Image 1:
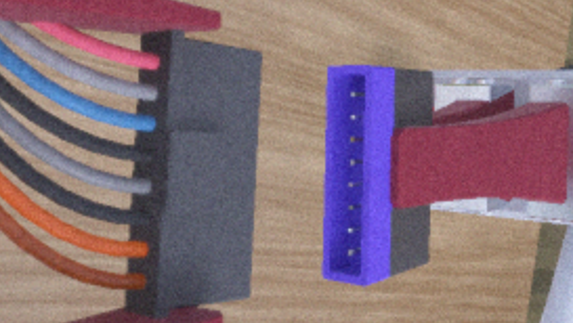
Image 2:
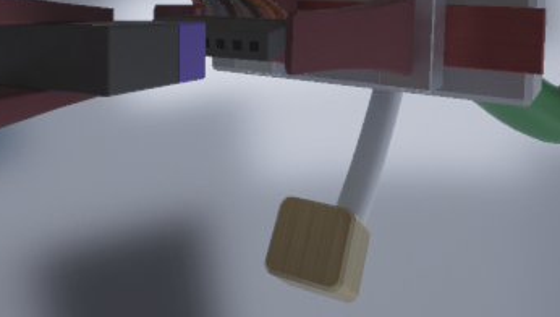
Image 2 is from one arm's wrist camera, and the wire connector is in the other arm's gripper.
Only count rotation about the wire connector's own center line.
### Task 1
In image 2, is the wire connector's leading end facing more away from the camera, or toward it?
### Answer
toward
